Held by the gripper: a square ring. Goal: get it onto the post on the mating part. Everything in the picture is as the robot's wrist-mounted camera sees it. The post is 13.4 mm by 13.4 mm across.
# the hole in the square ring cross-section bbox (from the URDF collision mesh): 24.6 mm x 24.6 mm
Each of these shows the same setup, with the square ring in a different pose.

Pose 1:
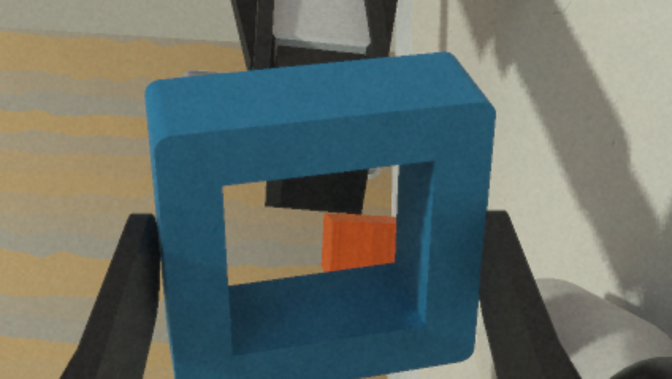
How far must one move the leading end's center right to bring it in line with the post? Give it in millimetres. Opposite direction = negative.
+1.8
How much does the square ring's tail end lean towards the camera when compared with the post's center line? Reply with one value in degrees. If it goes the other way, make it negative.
-1.5
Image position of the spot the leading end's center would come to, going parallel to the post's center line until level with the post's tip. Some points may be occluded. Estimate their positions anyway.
(306, 181)
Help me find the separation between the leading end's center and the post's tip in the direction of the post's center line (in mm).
4.3

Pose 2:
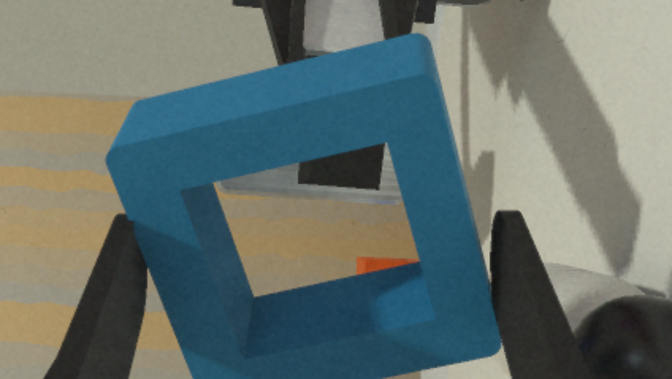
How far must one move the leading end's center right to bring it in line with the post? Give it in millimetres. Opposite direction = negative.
+3.8
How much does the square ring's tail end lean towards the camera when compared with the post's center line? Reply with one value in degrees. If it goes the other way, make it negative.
-0.7
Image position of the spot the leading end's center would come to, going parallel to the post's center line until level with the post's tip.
(318, 110)
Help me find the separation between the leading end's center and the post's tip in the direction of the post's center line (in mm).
30.0

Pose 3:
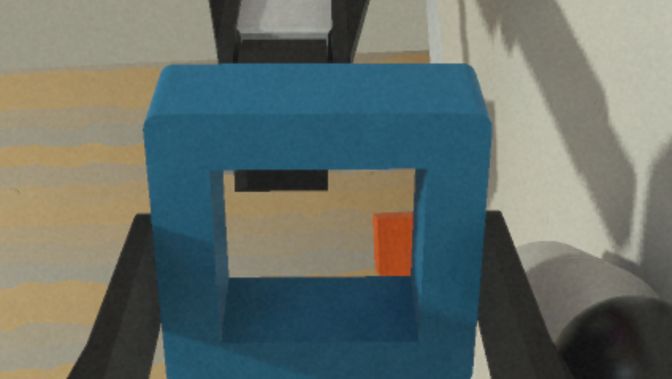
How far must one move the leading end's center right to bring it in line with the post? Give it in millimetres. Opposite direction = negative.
-5.4
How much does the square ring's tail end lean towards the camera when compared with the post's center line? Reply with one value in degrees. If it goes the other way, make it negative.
-0.2
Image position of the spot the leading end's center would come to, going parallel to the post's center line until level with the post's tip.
(319, 157)
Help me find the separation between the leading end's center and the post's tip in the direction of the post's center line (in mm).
11.1

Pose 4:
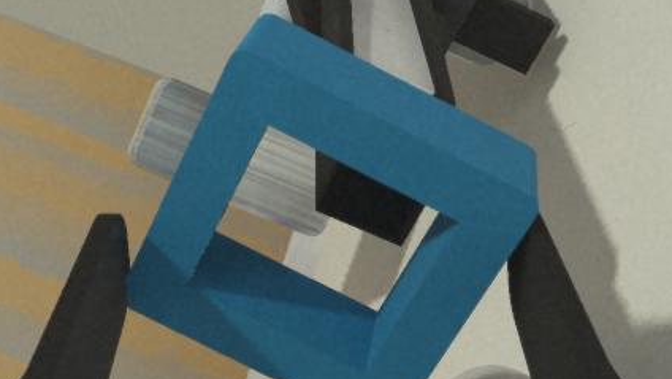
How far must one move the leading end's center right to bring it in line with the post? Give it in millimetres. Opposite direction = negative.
+6.1
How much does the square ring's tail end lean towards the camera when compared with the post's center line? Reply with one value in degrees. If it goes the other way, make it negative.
+0.9
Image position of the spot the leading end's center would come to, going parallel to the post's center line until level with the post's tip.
(335, 186)
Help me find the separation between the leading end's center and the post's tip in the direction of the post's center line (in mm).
4.4

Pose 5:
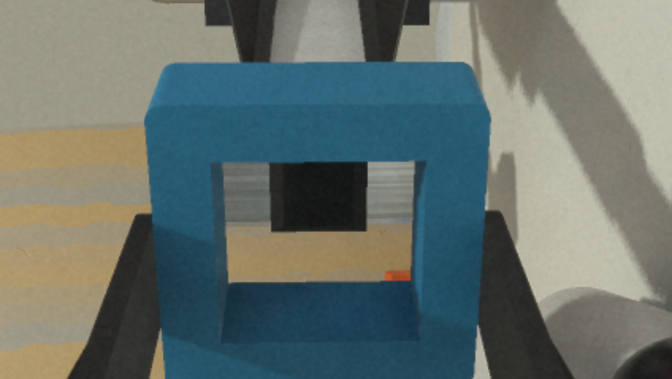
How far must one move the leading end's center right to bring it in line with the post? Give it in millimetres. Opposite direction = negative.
-0.1
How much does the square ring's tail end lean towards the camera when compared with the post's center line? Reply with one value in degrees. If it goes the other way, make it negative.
0.0
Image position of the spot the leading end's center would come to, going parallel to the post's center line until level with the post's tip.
(318, 182)
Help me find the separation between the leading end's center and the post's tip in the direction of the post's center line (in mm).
5.3

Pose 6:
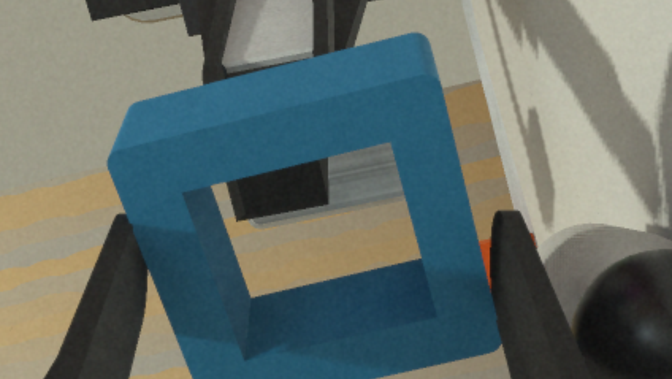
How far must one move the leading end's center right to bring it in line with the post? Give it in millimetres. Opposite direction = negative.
-5.8
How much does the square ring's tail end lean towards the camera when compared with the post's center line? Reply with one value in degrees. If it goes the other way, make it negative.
-1.2
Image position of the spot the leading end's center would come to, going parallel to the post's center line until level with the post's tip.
(314, 173)
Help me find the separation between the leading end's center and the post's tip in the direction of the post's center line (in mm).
8.0
